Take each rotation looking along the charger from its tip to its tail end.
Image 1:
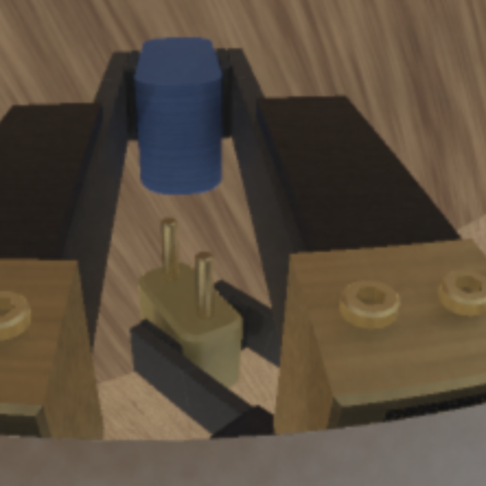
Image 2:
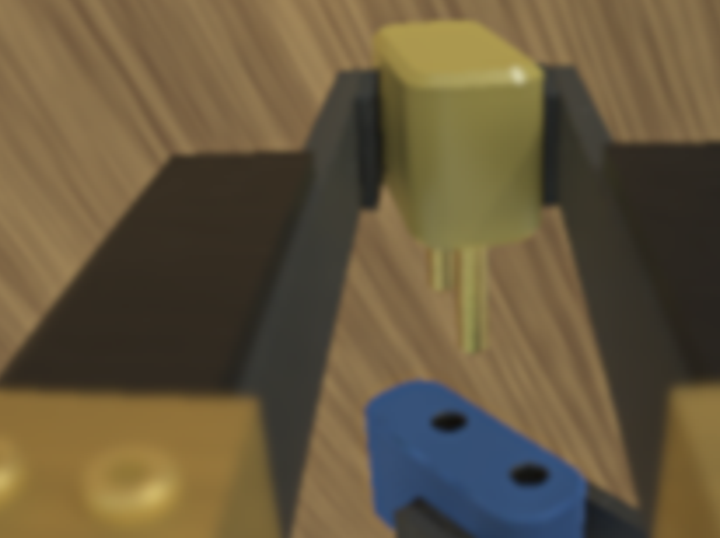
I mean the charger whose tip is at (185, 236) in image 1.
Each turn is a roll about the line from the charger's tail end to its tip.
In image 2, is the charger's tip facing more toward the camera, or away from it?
Away
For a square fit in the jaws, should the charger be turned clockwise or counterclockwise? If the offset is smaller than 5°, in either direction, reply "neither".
Counterclockwise
